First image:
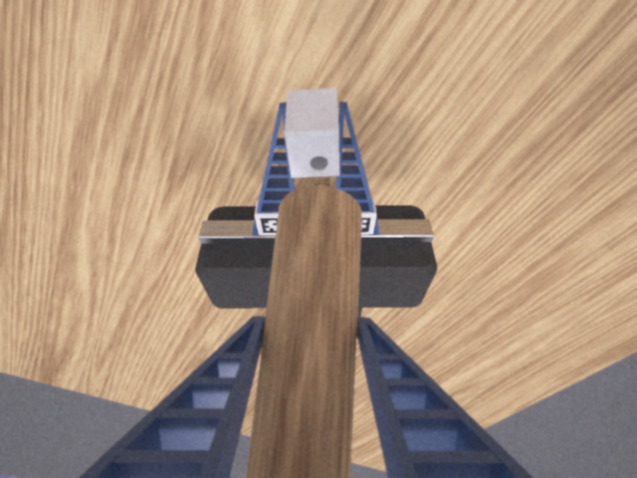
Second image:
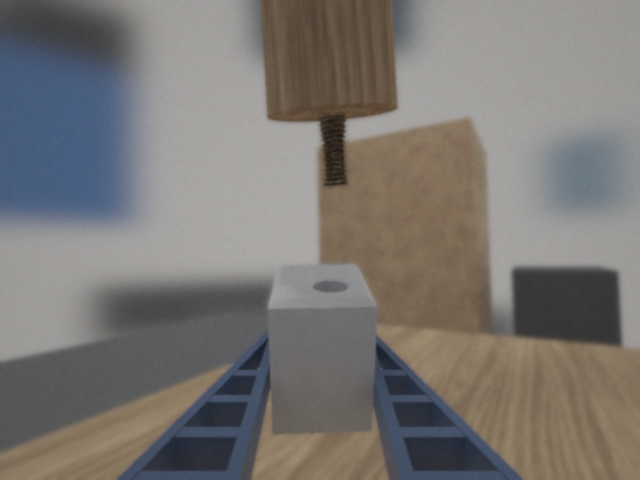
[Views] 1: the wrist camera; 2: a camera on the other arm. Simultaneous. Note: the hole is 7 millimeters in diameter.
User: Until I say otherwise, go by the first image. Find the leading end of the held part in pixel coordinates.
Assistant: (322, 183)

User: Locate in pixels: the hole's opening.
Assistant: (319, 164)

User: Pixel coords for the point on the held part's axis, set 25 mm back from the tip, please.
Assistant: (317, 243)

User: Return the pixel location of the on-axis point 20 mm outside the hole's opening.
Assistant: (319, 203)

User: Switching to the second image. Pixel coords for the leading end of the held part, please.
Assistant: (336, 186)

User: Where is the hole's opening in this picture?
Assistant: (330, 284)

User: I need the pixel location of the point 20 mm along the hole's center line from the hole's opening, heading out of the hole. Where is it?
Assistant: (331, 181)

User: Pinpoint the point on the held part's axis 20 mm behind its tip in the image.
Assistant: (330, 82)

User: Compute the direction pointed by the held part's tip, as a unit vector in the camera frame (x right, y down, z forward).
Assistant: [0.07, 0.97, 0.22]

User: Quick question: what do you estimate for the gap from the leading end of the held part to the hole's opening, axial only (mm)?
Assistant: 18.3

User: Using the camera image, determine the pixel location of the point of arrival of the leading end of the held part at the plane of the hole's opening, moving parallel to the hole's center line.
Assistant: (335, 271)

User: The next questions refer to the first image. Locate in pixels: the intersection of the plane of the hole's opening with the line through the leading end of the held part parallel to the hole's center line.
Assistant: (322, 146)

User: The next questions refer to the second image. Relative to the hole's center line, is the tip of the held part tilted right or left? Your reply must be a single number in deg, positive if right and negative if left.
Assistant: +4

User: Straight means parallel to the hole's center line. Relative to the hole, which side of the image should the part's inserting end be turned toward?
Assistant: Left

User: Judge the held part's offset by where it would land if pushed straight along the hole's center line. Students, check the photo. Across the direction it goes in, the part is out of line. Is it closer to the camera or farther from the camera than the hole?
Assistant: Farther

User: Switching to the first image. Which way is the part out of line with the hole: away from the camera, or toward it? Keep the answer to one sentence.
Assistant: It is out of line toward the camera.

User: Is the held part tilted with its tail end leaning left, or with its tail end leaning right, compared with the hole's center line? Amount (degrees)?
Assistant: 4° left
